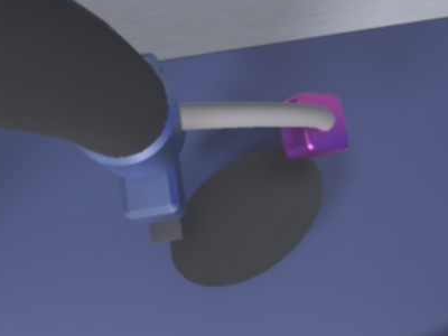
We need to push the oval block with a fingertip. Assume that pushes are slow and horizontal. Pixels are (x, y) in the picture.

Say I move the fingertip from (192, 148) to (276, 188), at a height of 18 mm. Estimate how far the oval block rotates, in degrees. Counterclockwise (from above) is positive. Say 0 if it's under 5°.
-39
